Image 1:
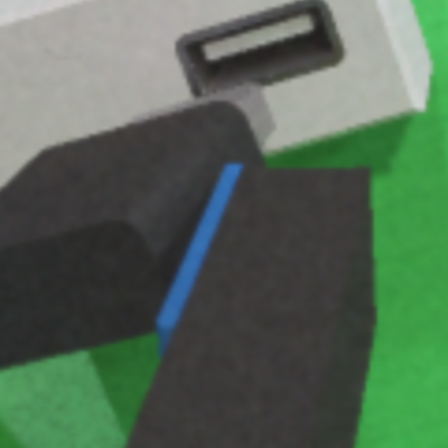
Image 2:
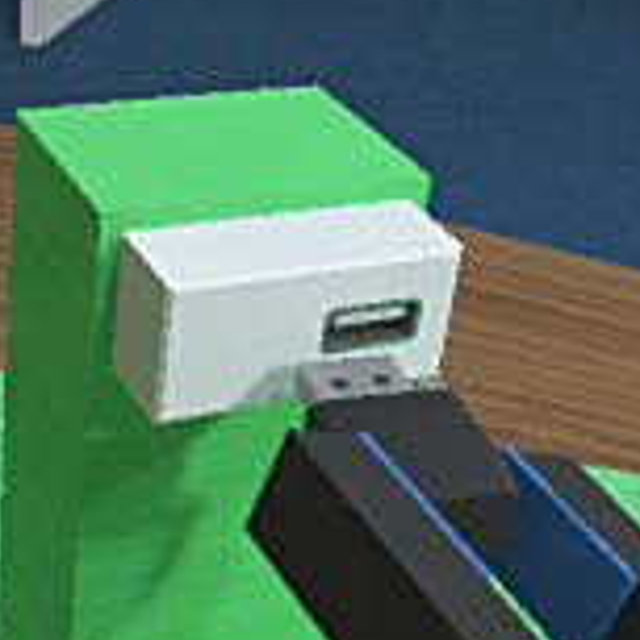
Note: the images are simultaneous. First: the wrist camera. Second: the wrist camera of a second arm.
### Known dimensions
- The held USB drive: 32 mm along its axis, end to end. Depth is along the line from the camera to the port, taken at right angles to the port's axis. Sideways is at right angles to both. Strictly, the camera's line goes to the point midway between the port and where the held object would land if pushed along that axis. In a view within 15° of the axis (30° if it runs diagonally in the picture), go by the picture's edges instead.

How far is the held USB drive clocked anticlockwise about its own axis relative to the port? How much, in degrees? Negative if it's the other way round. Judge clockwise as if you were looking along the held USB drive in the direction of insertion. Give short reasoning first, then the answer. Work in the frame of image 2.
Across its tip, its midline runs from (295, 377) to (388, 368)
Matched to the port, that would run from (295, 376) to (388, 369)
So it's rolled about 2° anticlockwise
=> 2
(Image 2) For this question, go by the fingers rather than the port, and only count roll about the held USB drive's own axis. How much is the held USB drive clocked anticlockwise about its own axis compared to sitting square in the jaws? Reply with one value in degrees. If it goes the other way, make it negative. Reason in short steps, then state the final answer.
Across its tip, its midline runs from (295, 377) to (388, 368)
Square in the fingers, that would run from (299, 363) to (384, 381)
So it's rolled about 19° anticlockwise
=> 19
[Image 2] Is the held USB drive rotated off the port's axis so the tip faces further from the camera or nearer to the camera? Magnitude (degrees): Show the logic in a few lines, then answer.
If it were straight, the held USB drive would be seen about 45° from end-on
It's seen about 38° from end-on
Its tail end leans 45 - 38 = 7° nearer to the camera, so its tip points further from the camera
=> 7 degrees further
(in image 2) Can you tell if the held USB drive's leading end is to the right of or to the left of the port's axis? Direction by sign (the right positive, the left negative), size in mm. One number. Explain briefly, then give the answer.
Tip at (342, 372), port at (372, 325)
Gap along the axis ≈ 3.7 mm
Pushed straight in, it lands at (327, 357)
Its miss has a component of 54.0 px to the left
Scale that way ≈ 8.16 px/mm
Offset = 54.0 / 8.16 = 6.6 mm
=> -6.6
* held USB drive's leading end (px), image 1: (205, 121)
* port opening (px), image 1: (259, 50)
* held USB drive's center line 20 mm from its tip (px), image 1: (118, 221)
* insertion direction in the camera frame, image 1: [0.00, -0.32, 0.95]
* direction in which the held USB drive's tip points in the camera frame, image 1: [0.15, -0.35, 0.93]
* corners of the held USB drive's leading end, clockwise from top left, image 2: (296, 361), (390, 352), (386, 384), (293, 393)
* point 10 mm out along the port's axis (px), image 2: (413, 367)
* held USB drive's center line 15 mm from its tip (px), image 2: (386, 441)
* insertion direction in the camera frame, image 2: [-0.39, -0.51, 0.77]
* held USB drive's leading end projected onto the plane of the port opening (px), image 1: (212, 106)
